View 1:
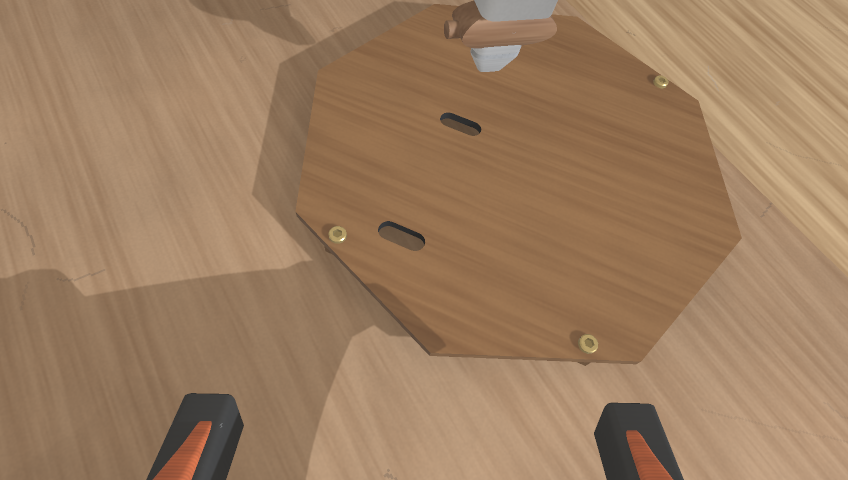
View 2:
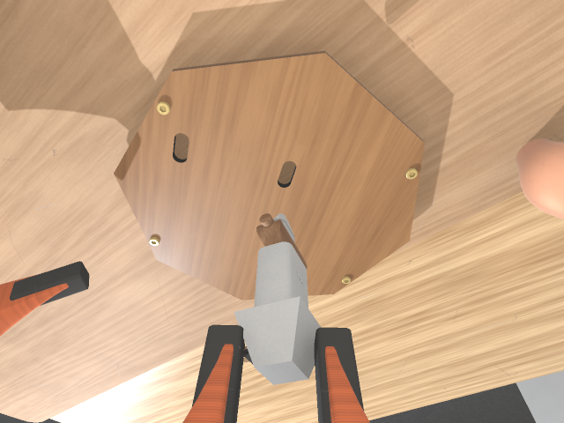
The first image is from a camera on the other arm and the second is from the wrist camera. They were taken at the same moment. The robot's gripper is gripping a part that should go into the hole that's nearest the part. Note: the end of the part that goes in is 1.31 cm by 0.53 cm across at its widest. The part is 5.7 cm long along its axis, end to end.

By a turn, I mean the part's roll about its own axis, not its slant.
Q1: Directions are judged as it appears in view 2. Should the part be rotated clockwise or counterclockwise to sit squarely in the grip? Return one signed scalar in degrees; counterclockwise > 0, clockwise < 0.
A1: -24.0
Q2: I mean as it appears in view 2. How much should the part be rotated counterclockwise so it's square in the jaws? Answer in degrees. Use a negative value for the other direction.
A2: -24.0
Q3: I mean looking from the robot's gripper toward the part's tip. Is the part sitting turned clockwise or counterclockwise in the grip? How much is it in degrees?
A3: counterclockwise, 24.0°
